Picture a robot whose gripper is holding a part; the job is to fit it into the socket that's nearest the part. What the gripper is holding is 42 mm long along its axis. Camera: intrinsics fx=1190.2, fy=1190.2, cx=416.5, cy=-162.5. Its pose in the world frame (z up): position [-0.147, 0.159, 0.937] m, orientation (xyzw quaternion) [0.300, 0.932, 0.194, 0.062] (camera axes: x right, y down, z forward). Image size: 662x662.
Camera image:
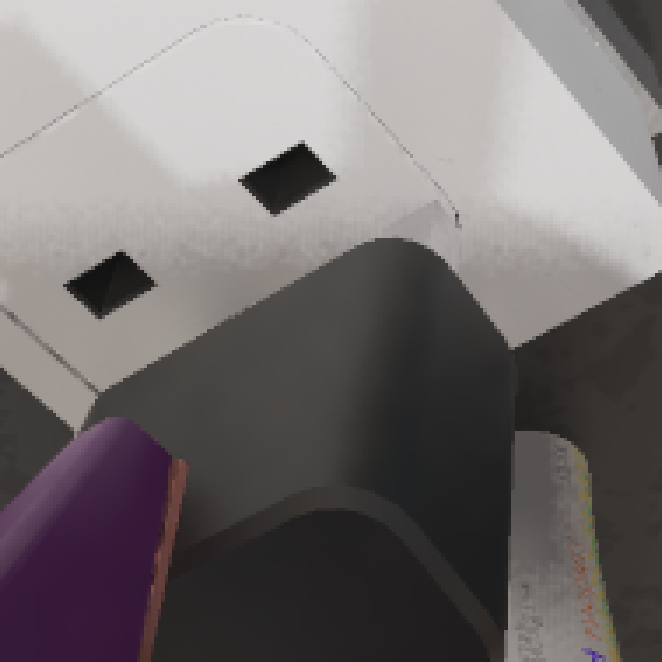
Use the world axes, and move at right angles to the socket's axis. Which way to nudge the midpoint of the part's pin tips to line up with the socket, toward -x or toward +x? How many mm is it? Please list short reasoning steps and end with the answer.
Move to the right ≈ -13.3 mm, along [-0.70, 0.72, 0.00]
Move away from the viewer ≈ -3.0 mm, along [0.72, 0.70, 0.00]
x: -13.3 × -0.7 + -3.0 × 0.72 = 7.2 mm
Answer: 7.2 mm +x

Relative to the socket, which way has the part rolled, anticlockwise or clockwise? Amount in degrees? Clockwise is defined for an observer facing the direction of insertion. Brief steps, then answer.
Across its leading end, its midline runs from (317, 264) to (341, 295)
Matched to the socket, that would run from (317, 264) to (341, 295)
So it's rolled about 0°
Answer: 0°

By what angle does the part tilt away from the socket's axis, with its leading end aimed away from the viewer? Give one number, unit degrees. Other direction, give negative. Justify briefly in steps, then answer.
If it were straight, the part would be seen about 44° from end-on
It's seen about 37° from end-on
Its tail end leans 44 - 37 = 7° toward the viewer, so its leading end points away from the viewer
Answer: 7

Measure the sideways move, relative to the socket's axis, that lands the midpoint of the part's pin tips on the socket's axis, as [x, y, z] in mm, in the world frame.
[7.1, -11.6, 0.0]

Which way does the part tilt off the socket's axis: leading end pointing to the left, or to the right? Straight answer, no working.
Right

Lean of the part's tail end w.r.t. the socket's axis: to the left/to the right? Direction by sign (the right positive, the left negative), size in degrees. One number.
-7

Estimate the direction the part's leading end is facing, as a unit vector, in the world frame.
[0.00, 0.18, -0.98]

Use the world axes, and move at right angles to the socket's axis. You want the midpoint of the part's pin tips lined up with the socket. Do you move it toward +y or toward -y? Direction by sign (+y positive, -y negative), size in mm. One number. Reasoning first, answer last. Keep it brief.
Move to the right ≈ -13.3 mm, along [-0.70, 0.72, 0.00]
Move away from the viewer ≈ -3.0 mm, along [0.72, 0.70, 0.00]
y: -13.3 × 0.72 + -3.0 × 0.7 = -11.7 mm
Answer: -11.7

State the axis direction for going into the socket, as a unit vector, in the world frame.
[0.00, 0.00, -1.00]

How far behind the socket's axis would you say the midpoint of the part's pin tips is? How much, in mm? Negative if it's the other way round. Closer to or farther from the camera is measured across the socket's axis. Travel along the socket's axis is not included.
3.0

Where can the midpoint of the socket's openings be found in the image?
(196, 233)

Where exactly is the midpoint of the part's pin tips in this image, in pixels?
(329, 279)

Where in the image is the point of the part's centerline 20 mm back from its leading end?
(286, 432)

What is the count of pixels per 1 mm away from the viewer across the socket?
8.2

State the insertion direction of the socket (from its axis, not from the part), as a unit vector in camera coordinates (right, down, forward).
[0.00, -0.40, 0.92]

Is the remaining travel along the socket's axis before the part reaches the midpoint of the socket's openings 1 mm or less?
Yes

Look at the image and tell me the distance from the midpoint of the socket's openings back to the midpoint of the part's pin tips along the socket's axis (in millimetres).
0.4

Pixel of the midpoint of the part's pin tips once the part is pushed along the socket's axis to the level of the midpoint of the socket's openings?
(330, 276)
